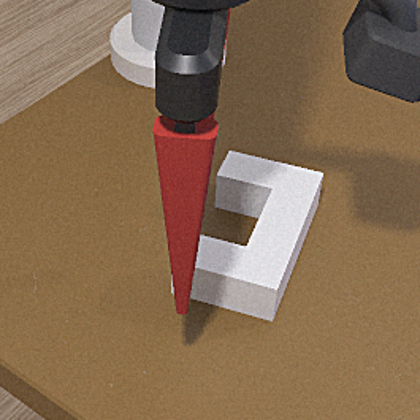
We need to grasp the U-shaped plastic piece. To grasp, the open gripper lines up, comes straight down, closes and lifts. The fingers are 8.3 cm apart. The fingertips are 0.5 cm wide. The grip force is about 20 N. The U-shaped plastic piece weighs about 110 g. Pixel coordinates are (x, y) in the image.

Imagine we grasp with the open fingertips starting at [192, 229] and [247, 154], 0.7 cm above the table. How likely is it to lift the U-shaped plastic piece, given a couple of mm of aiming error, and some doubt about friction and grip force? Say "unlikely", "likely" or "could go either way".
could go either way
